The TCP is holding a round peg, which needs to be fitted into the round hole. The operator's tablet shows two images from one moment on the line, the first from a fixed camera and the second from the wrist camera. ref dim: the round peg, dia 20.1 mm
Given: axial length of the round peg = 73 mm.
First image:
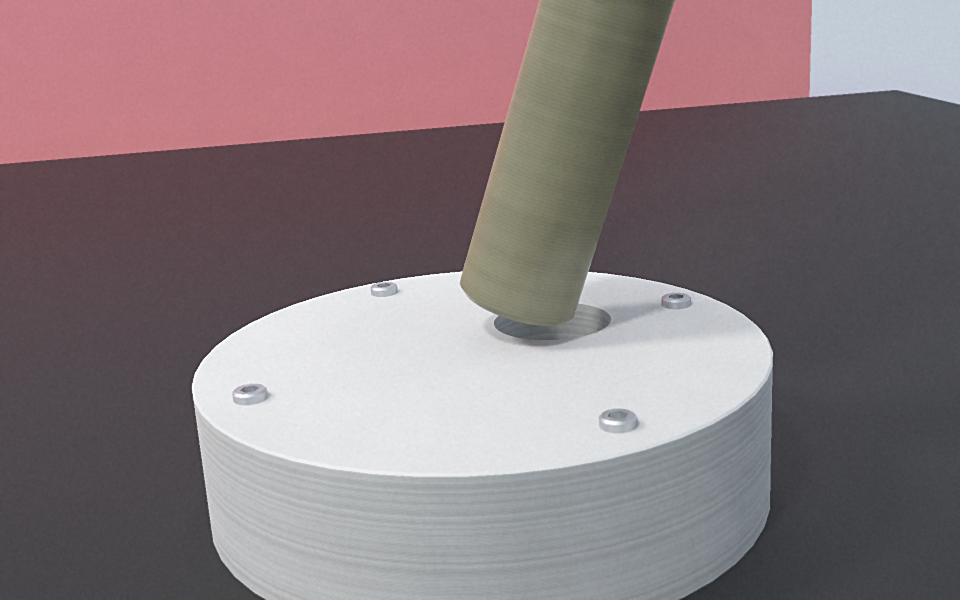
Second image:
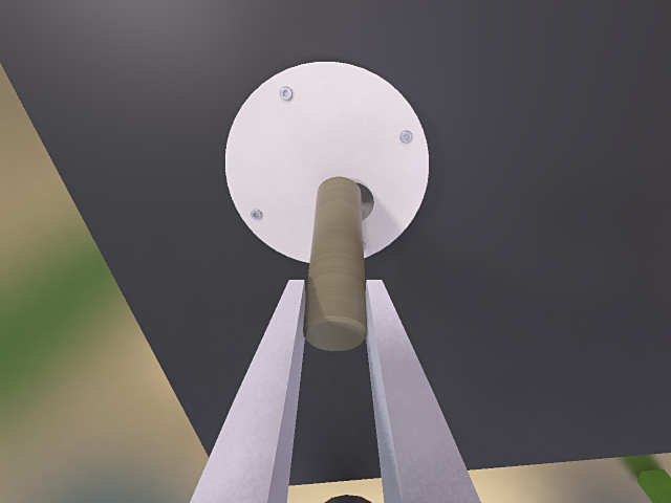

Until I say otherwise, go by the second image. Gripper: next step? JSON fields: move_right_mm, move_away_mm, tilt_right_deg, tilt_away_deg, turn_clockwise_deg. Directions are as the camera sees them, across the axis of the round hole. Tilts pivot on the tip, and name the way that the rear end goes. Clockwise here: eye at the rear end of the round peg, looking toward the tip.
{"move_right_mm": 6.0, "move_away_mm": 7.1, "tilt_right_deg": 3, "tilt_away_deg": -18, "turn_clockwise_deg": 0}
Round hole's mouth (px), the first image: (552, 320)
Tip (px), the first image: (515, 303)
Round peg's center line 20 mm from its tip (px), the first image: (549, 191)
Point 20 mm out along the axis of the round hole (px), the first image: (547, 208)
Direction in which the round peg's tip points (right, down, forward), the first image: [-0.27, 0.92, 0.30]
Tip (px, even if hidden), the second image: (338, 193)
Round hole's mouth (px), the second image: (352, 203)
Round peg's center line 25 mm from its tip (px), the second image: (337, 231)
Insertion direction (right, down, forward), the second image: [0.00, -0.46, 0.89]
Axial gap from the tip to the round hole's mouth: 5.6 mm
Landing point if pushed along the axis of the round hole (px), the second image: (338, 190)
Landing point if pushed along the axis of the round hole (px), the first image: (516, 335)

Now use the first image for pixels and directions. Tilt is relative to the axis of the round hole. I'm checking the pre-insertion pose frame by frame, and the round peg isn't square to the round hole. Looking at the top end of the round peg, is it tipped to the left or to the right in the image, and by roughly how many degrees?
To the right, about 19°

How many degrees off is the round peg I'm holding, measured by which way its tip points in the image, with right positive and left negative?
-19°
